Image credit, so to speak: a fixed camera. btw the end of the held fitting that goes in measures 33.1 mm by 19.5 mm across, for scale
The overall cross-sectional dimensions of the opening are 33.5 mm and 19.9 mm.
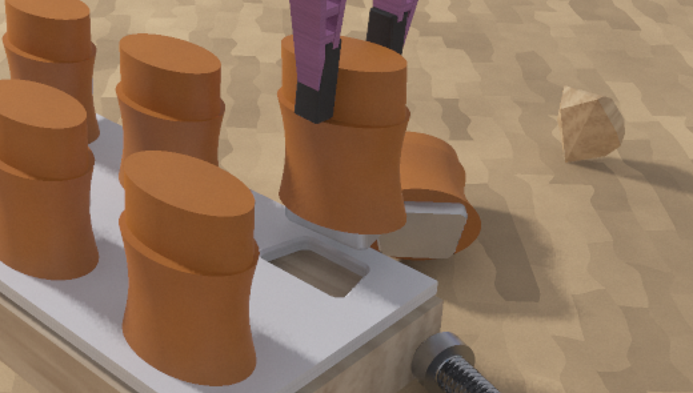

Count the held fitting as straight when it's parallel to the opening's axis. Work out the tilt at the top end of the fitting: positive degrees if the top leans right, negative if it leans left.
-3°

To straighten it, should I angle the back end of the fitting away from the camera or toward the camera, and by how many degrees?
Toward the camera, 2 degrees

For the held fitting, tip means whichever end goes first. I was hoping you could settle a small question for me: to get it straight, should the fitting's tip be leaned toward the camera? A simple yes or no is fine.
No

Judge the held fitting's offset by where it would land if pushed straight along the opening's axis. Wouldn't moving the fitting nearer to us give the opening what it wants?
Yes

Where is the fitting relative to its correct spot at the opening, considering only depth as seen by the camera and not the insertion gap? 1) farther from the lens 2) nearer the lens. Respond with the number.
1

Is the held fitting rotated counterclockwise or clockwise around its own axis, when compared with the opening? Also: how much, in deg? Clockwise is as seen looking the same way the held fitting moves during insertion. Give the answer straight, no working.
0°

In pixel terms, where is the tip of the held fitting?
x=340, y=224

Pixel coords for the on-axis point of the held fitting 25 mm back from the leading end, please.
x=341, y=154

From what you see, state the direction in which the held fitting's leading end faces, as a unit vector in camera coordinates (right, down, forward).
[0.05, 0.93, 0.38]

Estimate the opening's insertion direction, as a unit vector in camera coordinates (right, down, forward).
[0.01, 0.91, 0.41]

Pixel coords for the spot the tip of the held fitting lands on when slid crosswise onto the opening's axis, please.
x=319, y=236

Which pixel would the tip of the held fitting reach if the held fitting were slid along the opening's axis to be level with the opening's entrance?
x=339, y=250

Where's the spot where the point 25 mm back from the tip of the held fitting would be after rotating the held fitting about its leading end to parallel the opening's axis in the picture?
x=345, y=155
